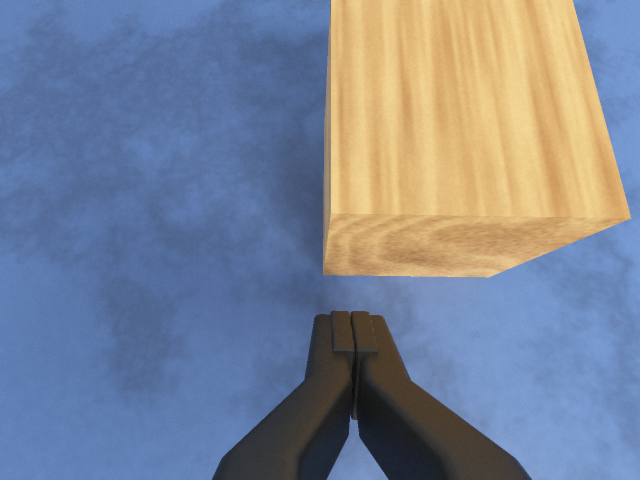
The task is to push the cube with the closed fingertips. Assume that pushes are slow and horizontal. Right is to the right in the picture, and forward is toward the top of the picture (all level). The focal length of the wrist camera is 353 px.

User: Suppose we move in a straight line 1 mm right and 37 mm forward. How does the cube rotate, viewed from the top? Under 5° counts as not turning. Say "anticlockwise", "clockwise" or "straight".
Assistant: clockwise

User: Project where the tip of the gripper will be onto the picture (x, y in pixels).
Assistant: (347, 223)

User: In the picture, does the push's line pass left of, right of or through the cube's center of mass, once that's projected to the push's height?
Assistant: Left of it

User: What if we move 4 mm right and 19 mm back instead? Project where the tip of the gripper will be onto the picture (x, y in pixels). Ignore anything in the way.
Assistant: (363, 417)

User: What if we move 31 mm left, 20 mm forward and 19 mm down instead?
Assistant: (253, 286)

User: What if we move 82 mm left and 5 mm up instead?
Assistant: (46, 343)
